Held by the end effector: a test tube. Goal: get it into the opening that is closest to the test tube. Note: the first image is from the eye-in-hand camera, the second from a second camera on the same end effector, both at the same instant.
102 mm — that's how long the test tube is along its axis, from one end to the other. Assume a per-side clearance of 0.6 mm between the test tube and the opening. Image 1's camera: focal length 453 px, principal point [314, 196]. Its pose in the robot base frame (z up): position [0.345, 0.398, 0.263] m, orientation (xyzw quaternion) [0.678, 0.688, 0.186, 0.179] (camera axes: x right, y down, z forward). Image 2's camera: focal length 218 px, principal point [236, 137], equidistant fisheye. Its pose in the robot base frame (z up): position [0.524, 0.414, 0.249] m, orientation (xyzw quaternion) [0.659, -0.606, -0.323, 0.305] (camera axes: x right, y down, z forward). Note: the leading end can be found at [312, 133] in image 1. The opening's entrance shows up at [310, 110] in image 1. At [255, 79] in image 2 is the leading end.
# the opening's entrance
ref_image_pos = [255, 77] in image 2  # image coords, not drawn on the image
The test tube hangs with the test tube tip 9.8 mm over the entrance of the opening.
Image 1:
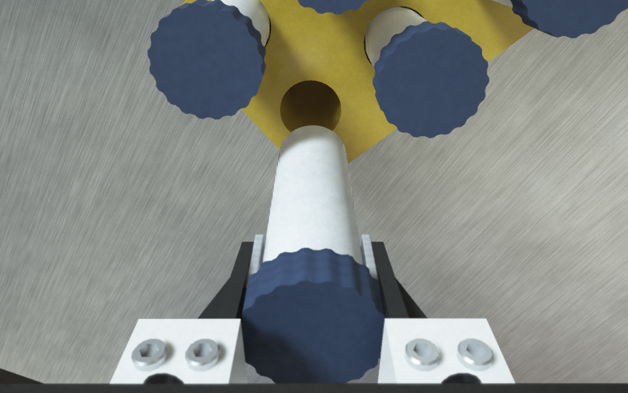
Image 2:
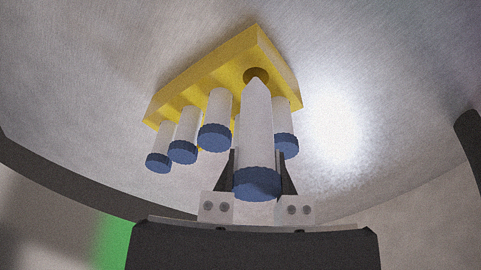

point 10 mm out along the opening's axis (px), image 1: [310, 119]
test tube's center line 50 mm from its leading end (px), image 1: [312, 199]
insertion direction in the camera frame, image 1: [-0.01, -0.50, 0.87]
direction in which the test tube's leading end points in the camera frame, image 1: [0.00, -0.50, 0.87]
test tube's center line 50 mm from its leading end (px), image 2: [256, 123]
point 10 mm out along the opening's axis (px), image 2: [255, 84]
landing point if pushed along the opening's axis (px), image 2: [255, 72]
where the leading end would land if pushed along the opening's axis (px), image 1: [312, 124]
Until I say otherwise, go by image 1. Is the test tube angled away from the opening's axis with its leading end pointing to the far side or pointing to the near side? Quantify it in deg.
0 degrees
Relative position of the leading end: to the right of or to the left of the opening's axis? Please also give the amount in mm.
right, 1 mm
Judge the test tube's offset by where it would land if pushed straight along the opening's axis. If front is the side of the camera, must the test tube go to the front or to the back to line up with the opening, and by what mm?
To the front, 6 mm.
